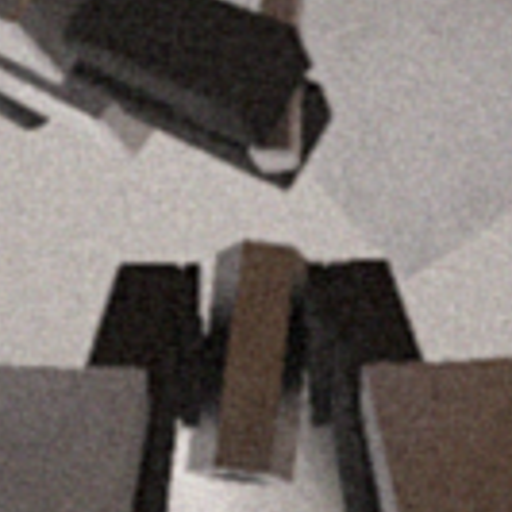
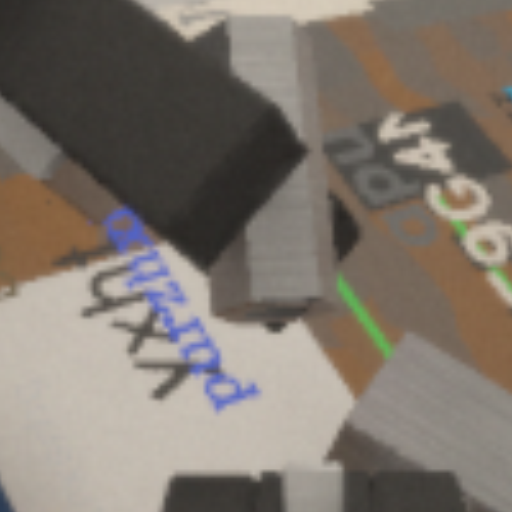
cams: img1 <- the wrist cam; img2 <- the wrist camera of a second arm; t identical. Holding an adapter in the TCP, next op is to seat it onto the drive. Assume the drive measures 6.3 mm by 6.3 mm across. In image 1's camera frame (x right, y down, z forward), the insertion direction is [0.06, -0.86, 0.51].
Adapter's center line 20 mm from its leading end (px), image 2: (259, 136)
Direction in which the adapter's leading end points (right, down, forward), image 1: [0.12, -0.81, 0.57]
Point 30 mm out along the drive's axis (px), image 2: (310, 189)
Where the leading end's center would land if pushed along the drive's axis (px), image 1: (270, 154)
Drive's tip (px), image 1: (275, 164)
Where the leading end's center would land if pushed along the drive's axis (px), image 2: (277, 464)
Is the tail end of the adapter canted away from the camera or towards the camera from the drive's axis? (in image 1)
Towards
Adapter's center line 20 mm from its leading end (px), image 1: (249, 392)
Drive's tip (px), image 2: (313, 464)
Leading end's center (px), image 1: (265, 257)
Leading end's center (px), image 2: (276, 313)
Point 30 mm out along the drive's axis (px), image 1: (266, 357)
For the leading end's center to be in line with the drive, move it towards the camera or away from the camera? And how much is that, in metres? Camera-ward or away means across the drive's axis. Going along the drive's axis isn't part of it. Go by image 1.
0.0037 m away
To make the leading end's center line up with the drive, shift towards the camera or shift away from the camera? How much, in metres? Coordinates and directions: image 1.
0.0037 m away
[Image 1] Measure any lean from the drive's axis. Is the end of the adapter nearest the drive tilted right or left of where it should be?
right
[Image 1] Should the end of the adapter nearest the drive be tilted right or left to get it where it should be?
left
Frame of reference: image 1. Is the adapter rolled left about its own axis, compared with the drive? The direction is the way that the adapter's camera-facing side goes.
Yes
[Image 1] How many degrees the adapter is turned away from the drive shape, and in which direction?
12° counterclockwise
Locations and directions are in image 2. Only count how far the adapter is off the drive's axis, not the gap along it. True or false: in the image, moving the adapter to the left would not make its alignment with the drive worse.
False
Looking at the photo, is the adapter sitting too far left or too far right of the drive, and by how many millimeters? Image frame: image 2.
Too far left, 3.8 mm
